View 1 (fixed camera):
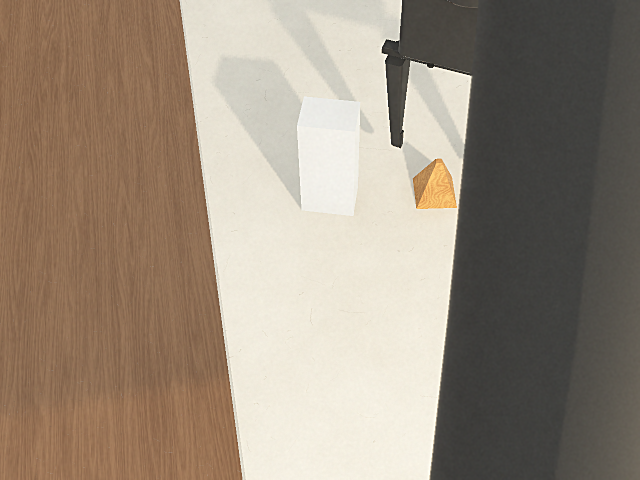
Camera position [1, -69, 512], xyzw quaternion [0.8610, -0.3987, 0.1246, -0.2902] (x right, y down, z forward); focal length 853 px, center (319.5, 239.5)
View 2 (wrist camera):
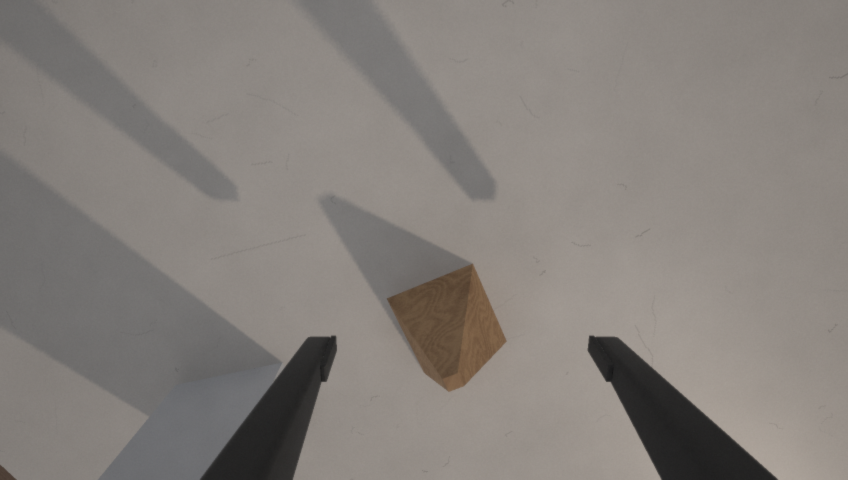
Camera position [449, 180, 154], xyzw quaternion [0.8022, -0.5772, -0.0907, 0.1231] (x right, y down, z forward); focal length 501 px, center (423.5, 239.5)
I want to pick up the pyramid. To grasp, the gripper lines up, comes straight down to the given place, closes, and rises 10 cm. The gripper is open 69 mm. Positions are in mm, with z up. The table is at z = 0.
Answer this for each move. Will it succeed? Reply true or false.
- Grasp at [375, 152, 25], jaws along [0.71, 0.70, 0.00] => true
